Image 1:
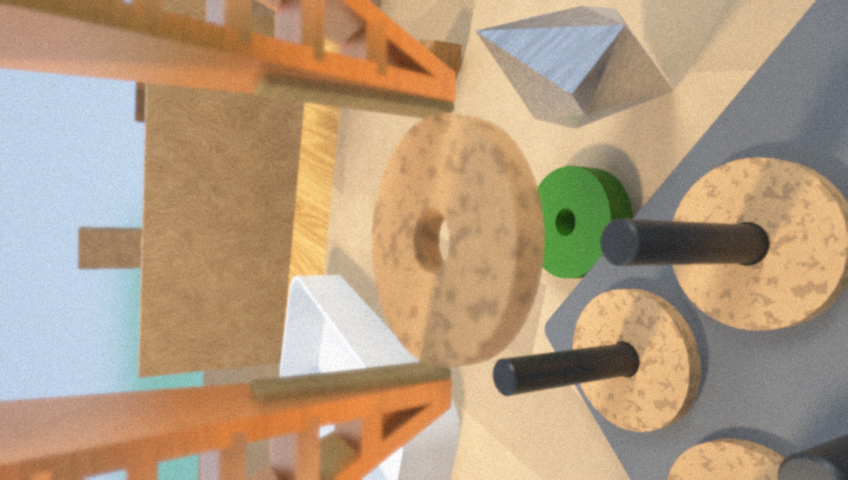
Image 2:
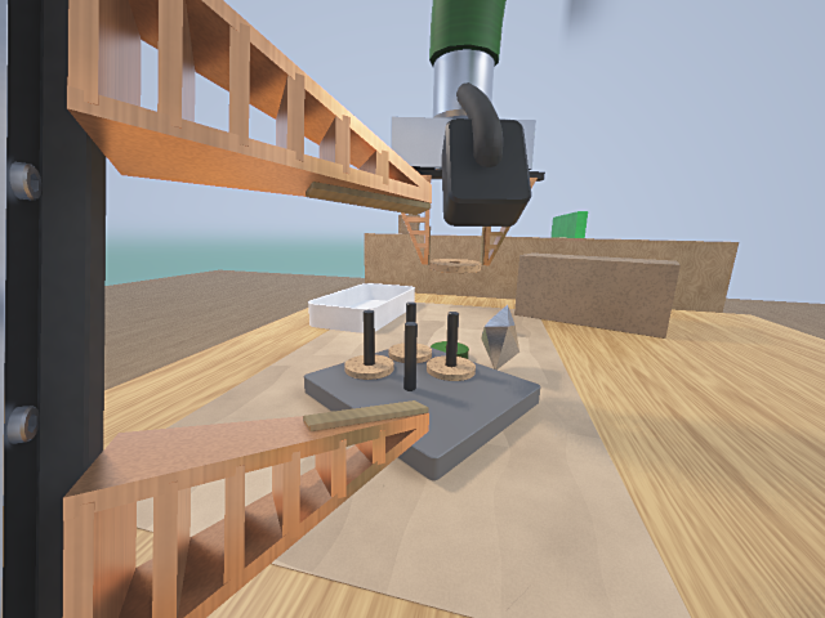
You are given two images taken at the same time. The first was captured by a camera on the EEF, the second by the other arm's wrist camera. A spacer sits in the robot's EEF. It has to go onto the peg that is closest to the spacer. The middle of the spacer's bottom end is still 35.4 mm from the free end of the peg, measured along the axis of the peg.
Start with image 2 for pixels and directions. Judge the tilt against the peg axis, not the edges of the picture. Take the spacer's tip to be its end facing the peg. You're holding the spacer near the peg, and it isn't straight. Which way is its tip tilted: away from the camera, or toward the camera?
away
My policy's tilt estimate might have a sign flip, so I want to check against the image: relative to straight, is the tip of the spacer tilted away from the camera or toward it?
The tip is tilted away from the camera.
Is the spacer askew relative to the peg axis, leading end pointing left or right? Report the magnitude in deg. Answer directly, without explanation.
0°
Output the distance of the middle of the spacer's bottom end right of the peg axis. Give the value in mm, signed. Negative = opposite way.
-0.6
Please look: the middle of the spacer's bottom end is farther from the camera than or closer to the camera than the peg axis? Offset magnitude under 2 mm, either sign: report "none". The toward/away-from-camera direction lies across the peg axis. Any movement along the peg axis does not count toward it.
farther
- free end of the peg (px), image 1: (616, 242)
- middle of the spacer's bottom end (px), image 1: (457, 240)
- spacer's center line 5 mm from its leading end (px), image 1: (432, 240)
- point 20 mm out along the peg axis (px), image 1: (540, 241)
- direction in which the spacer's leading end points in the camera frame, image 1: [0.84, 0.01, 0.55]
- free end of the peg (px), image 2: (453, 312)
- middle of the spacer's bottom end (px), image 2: (454, 268)
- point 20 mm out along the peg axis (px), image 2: (454, 288)
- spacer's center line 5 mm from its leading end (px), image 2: (455, 262)
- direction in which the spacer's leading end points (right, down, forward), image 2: [-0.02, 0.96, 0.27]
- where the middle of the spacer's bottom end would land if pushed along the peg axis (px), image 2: (452, 311)
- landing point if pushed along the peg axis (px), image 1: (601, 242)
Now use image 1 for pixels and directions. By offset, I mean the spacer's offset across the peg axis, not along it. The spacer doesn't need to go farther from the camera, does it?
No, it doesn't.
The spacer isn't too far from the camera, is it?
Yes, it is.
